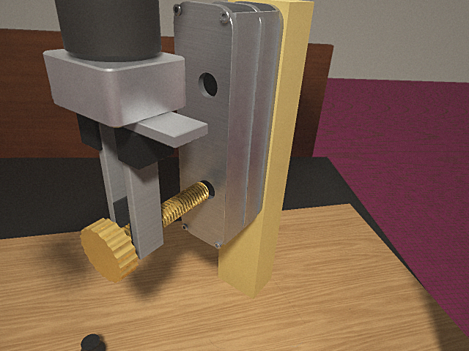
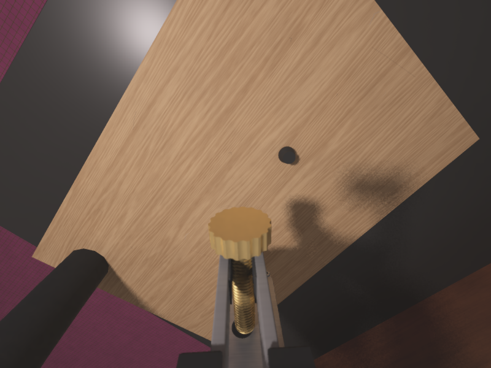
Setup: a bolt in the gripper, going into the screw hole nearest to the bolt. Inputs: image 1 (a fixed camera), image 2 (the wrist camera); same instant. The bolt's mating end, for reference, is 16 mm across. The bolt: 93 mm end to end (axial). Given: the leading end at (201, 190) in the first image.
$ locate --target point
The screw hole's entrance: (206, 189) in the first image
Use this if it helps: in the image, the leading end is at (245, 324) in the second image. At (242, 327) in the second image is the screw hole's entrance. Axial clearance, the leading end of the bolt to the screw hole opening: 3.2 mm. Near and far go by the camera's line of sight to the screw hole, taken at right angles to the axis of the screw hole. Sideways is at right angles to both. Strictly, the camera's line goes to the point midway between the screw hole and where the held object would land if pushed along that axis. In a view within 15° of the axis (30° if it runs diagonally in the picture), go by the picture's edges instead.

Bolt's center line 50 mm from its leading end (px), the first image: (154, 220)
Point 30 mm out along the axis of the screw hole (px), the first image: (180, 206)
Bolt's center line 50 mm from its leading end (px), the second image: (242, 275)
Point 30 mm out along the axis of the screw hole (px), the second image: (241, 299)
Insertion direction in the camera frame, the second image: [0.02, 0.92, 0.39]
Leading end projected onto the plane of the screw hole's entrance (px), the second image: (245, 326)
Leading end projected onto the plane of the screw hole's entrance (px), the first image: (204, 188)

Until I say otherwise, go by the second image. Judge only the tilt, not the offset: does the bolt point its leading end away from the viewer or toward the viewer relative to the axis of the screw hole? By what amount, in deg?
0 deg

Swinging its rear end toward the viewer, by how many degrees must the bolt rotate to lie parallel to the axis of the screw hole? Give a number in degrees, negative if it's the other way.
0
